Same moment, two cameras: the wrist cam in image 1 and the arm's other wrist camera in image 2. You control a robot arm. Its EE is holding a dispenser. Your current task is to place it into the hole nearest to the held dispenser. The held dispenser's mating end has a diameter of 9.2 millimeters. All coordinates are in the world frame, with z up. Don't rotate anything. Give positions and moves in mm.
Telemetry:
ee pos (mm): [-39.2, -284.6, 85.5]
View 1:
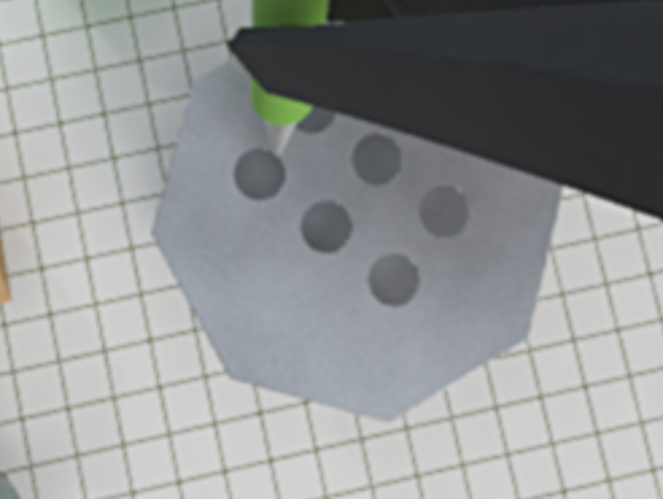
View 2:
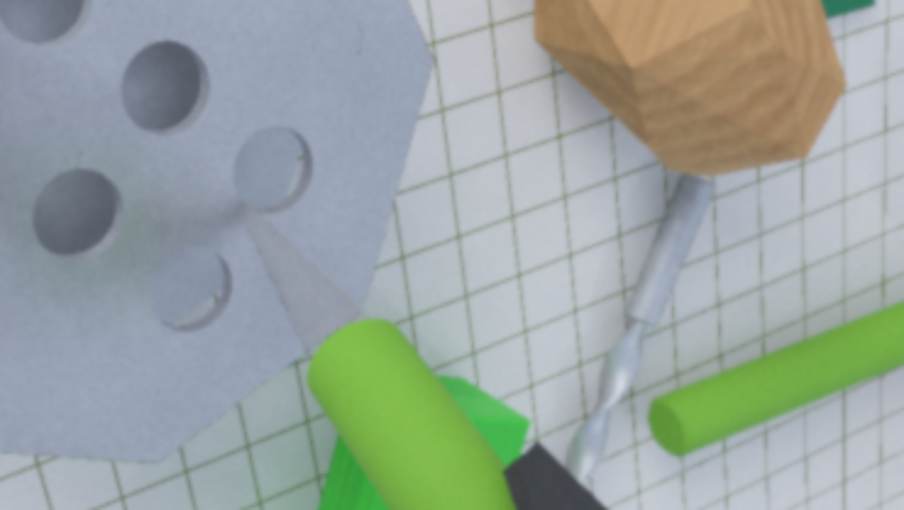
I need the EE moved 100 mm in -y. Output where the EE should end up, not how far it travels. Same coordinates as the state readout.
[-39.2, -384.6, 85.5]
